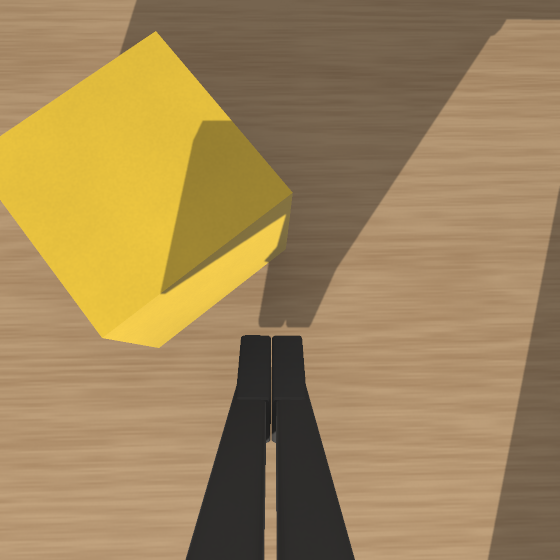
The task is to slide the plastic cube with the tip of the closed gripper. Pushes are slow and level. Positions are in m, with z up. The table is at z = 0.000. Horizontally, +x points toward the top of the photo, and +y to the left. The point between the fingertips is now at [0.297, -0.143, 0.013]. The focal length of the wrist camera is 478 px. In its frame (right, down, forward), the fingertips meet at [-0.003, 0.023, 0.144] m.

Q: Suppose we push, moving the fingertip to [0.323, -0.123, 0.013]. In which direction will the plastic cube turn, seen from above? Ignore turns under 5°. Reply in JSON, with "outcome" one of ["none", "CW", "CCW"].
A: {"outcome": "none"}

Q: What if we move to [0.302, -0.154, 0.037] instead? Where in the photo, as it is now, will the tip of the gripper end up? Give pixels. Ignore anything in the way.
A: [315, 334]

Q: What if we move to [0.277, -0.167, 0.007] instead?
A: [351, 426]

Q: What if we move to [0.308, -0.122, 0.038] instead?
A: [189, 313]

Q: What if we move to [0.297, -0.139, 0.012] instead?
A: [258, 356]
